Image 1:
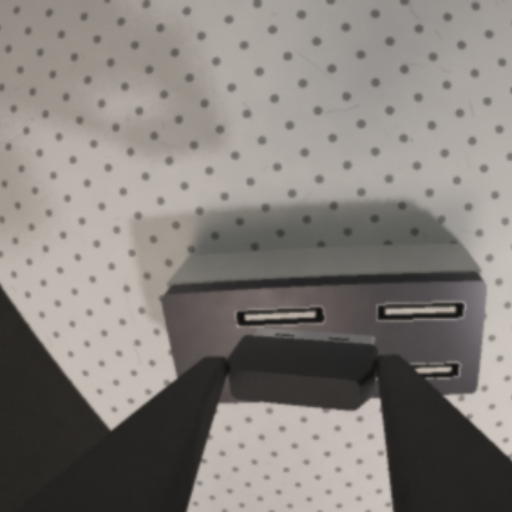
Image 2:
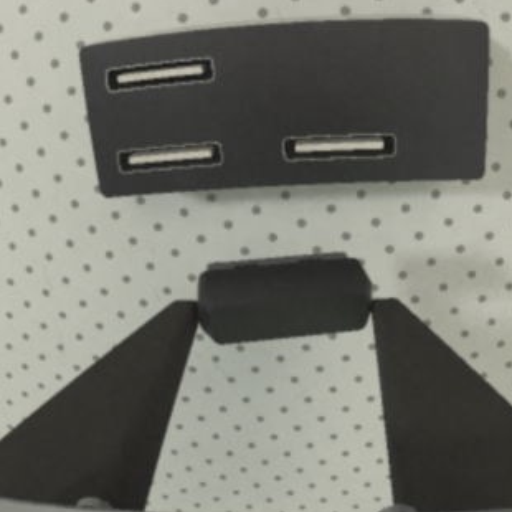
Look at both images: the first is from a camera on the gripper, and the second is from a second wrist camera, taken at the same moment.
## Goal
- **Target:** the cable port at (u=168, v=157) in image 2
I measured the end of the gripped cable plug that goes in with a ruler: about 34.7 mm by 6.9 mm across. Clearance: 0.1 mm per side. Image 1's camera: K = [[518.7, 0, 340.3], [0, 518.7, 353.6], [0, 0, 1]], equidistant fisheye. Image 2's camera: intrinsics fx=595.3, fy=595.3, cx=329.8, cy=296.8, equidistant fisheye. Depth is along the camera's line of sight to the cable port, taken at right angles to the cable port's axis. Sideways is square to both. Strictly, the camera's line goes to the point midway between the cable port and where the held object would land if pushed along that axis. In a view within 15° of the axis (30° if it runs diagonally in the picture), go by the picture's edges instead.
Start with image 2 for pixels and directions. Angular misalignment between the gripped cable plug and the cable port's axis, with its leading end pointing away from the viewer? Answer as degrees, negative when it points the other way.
+6

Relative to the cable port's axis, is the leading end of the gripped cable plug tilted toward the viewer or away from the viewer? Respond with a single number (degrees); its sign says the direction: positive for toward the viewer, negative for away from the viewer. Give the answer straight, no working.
-6

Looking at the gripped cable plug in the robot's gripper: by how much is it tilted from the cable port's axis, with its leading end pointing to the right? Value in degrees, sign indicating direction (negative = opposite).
-9

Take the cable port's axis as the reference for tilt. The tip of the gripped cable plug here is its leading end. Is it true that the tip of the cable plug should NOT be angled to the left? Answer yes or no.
yes

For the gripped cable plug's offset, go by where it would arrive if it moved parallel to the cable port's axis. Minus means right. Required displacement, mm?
41.4 mm

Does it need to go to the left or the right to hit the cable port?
left

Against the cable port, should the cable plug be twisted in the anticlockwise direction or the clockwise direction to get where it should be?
anticlockwise

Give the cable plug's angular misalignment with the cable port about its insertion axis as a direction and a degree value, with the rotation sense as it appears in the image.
clockwise 2 deg
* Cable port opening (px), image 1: (421, 311)
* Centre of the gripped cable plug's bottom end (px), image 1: (314, 341)
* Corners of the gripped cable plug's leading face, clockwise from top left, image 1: (255, 327), (376, 335), (375, 357), (257, 348)
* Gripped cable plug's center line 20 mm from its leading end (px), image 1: (297, 379)
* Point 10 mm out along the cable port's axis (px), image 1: (424, 322)
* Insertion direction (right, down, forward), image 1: [-0.01, -0.49, 0.87]
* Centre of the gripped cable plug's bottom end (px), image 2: (277, 269)
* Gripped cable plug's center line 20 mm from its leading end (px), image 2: (287, 308)
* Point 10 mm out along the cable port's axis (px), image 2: (160, 166)
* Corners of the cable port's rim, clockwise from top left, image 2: (117, 152), (219, 142), (221, 164), (120, 172)
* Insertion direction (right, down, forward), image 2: [-0.01, -0.48, 0.88]
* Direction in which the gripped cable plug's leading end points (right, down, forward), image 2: [-0.19, -0.46, 0.87]
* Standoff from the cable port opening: 53.9 mm
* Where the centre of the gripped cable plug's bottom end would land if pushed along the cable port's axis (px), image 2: (289, 197)
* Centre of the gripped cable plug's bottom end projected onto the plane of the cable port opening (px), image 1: (320, 275)
